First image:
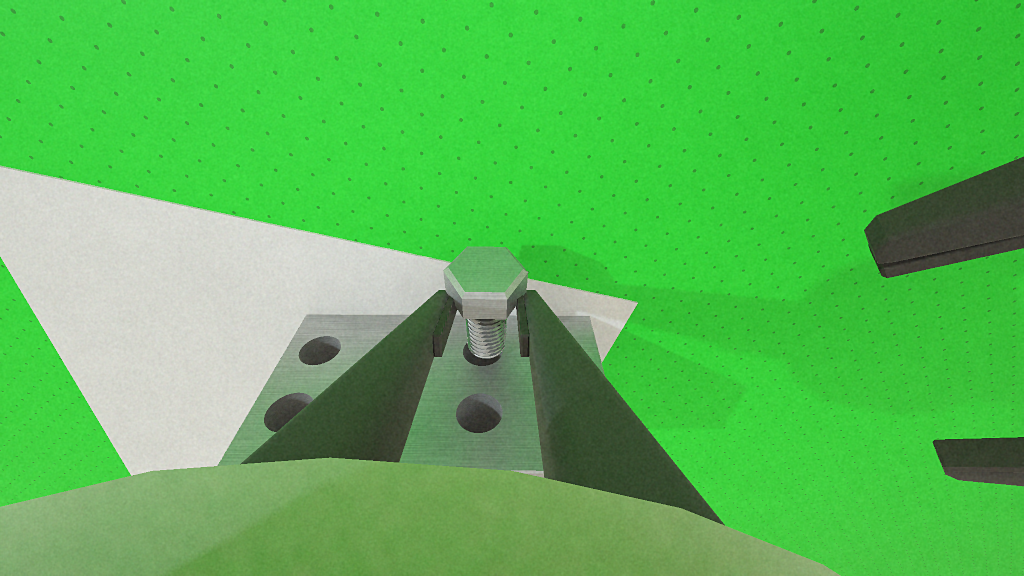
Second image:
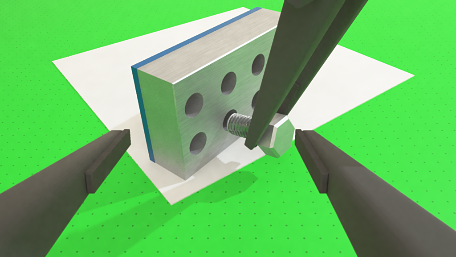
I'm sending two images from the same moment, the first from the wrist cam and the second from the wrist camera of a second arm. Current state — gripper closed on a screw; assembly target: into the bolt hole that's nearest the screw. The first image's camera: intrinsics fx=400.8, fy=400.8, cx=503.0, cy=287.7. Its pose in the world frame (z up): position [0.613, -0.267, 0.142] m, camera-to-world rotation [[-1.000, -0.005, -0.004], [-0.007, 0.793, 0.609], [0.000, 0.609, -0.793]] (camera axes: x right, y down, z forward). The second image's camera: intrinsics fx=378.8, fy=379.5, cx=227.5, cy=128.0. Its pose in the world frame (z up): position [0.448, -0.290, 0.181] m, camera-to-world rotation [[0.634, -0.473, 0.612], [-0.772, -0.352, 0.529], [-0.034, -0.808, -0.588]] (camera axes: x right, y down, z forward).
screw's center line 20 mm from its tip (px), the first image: (486, 313)
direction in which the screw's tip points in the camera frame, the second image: [-0.74, -0.22, 0.63]
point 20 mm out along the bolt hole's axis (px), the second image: (252, 129)
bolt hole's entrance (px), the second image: (230, 120)
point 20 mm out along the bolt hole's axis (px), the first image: (481, 315)
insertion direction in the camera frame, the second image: [-0.77, -0.35, 0.53]
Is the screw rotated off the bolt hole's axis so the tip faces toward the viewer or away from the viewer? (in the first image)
away
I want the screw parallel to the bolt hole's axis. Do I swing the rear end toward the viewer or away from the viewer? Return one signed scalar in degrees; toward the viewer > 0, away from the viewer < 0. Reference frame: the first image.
-10
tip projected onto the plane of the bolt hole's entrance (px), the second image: (228, 121)
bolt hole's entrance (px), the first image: (482, 350)
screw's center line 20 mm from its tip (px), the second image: (255, 129)
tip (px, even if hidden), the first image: (486, 343)
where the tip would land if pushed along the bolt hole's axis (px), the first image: (486, 350)
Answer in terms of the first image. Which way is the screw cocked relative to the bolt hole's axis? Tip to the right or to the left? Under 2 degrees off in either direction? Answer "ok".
ok
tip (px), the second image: (233, 123)
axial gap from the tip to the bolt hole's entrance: 4.4 mm
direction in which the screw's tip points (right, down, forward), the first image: [-0.02, 0.68, 0.73]
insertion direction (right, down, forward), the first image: [-0.01, 0.79, 0.61]
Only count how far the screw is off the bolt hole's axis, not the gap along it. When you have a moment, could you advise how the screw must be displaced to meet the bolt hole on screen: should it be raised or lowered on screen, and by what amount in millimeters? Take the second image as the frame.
Raised, 1.2 mm
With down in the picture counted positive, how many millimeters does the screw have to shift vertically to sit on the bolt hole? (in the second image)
-1.2 mm
